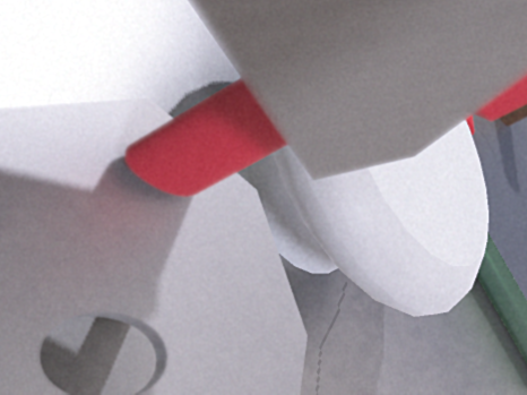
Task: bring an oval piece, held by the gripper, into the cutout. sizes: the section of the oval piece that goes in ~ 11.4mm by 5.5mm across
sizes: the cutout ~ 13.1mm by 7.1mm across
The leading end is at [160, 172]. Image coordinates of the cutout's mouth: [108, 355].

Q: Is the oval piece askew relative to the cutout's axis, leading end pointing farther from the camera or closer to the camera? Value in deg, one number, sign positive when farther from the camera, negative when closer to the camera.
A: -7.3
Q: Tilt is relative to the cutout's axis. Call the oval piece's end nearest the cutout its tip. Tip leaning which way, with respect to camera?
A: Toward the camera.
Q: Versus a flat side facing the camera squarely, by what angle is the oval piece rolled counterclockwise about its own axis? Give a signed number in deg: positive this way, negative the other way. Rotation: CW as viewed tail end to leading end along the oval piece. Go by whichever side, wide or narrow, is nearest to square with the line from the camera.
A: -35.8
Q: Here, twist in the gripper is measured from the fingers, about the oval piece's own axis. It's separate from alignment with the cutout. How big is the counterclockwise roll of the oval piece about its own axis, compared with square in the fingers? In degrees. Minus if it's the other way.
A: 0.0
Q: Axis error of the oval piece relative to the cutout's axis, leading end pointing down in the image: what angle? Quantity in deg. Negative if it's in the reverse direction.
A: 3.8
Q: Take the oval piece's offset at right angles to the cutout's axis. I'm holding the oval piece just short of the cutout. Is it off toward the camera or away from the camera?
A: It's off away from the camera.
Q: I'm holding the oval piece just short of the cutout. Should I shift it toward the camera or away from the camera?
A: I should shift it toward the camera.
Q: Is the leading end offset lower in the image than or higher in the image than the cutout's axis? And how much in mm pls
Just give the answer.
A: Higher, 14 mm
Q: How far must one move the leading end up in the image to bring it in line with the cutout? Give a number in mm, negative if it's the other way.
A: -14
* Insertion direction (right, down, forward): [-0.81, 0.42, 0.42]
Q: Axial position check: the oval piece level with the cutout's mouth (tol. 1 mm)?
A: Yes
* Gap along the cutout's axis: 1 mm
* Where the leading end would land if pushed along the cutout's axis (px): [156, 174]
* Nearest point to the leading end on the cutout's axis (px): [113, 353]
